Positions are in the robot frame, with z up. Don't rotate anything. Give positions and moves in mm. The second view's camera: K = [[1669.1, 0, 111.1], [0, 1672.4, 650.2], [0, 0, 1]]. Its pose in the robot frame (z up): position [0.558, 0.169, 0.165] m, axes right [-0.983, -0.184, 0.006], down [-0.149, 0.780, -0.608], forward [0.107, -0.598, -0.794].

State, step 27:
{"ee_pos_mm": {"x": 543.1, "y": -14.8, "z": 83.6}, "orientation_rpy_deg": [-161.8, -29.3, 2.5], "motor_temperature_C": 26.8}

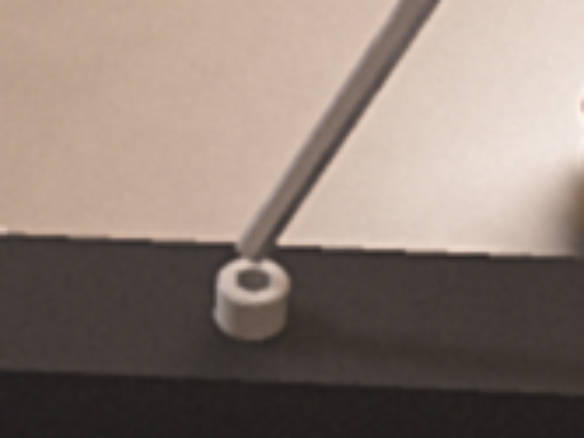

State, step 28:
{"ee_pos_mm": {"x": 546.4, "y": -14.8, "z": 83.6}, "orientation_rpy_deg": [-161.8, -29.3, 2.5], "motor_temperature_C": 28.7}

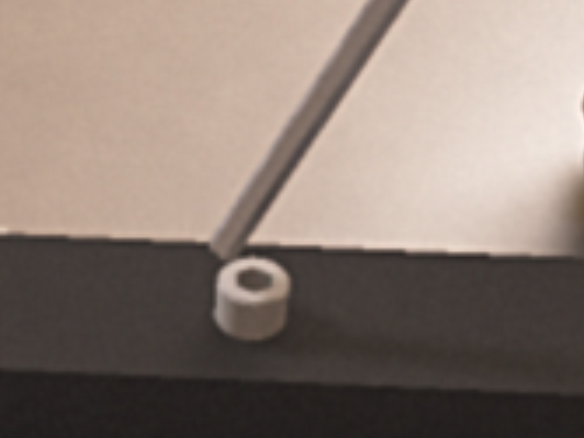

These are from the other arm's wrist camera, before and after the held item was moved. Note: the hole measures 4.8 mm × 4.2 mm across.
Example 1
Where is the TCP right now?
{"x": 546.4, "y": -14.8, "z": 83.6}

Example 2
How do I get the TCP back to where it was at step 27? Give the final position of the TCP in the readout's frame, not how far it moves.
{"x": 543.1, "y": -14.8, "z": 83.6}

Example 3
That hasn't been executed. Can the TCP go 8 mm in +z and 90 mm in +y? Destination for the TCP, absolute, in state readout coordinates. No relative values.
{"x": 546.4, "y": 75.2, "z": 91.6}
